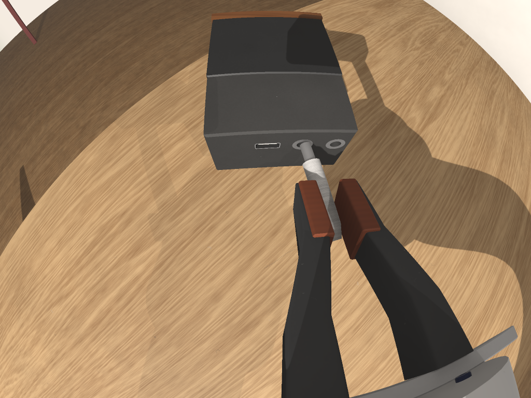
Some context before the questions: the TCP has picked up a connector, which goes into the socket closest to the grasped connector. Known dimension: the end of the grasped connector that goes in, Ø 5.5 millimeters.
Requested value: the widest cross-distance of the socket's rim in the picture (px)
12 px

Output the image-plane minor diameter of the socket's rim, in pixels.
5 px

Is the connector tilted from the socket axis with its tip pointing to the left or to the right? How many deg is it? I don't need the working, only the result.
left, 10.0°

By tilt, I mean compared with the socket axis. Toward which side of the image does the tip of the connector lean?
Left

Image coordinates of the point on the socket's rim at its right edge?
(308, 143)

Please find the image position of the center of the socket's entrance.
(302, 144)

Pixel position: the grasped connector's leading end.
(304, 143)

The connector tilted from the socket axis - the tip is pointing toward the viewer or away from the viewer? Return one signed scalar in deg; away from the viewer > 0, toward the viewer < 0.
-2.6

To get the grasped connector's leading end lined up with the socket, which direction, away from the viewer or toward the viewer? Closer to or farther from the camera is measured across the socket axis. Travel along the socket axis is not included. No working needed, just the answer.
away

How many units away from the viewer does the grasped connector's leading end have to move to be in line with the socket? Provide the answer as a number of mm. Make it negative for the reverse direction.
3.8

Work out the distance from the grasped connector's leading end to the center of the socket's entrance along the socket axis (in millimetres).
1.4 mm

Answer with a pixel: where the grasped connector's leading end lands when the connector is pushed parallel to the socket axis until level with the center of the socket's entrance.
(304, 140)

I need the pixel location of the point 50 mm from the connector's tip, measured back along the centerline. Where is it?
(335, 240)

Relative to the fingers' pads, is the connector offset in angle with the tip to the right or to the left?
left
